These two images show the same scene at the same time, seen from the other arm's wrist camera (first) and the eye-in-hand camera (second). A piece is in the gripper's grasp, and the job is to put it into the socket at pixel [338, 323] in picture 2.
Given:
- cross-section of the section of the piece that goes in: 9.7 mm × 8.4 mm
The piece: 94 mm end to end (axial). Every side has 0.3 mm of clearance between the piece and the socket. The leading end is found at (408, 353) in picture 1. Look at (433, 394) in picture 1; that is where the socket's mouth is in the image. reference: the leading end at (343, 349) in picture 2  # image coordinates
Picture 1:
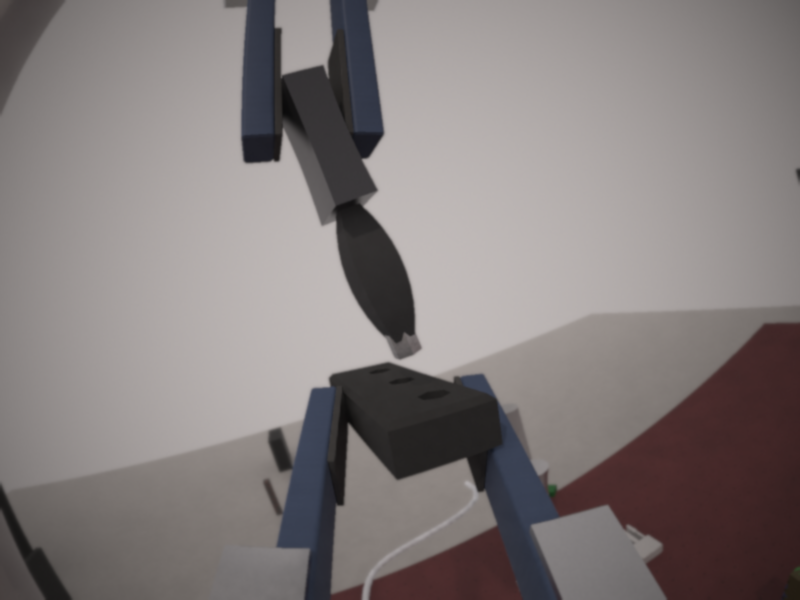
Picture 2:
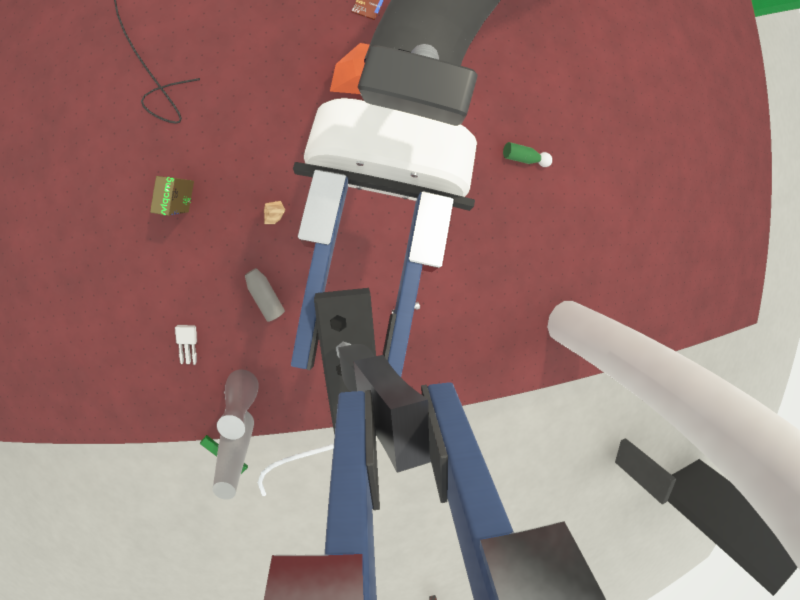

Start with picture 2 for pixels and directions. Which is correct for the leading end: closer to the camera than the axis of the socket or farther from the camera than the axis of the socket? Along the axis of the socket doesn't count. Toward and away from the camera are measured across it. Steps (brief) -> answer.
Picture 2: leading end at (343, 349), socket at (338, 323)
Picture 1: leading end at (408, 353), socket at (433, 394)
Let g be the gap along the axis, d the offset away from picture 2's camera, and s the offset to the right in picture 2
s ≈ 3.2 mm
In picture 2 it looks 14.2 mm out along the axis: 0.32 g + 0.95 d - 0.02 s = 14.2
In picture 1 it looks 14.3 mm out along the axis: 0.97 g + 0.25 d - 0.07 s = 14.3
Solving: g = 12.2 mm, d = 10.9 mm
Final answer: farther
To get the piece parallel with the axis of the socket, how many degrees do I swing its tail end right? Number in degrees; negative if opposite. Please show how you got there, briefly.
Leading end at (343, 349)
50 mm back along its center line: (371, 386)
If it were straight, that would be at (344, 392)
The difference has a component of 27.2 px right
At about 2.28 px/mm, that's 27.2 / 2.28 = 11.9 mm
Its tail end leans asin(11.9 / 50) = 14° that way, so its leading end points left
Final answer: -14
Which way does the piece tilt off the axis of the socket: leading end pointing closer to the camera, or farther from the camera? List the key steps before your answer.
Leading end at (343, 349)
50 mm back along its center line: (371, 386)
If it were straight, that would be at (344, 392)
The difference has a component of 4.2 px closer to the camera
At about 2.0 px/mm, that's 4.2 / 2.0 = 2.1 mm
Its tail end leans asin(2.1 / 50) = 2° that way, so its leading end points farther from the camera
Final answer: farther
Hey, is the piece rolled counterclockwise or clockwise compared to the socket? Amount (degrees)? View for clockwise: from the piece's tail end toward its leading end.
0°
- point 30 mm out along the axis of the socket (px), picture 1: (417, 295)
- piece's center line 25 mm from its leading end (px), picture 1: (377, 281)
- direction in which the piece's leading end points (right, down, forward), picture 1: [0.39, 0.92, 0.10]
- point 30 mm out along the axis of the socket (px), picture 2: (337, 342)
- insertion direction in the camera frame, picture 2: [-0.14, -0.26, 0.96]
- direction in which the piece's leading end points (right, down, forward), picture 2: [-0.37, -0.22, 0.90]
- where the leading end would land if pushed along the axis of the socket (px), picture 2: (343, 341)
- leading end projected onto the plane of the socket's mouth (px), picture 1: (414, 390)
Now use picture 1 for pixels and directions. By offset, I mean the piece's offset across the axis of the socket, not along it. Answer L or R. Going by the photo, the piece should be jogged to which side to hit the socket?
R
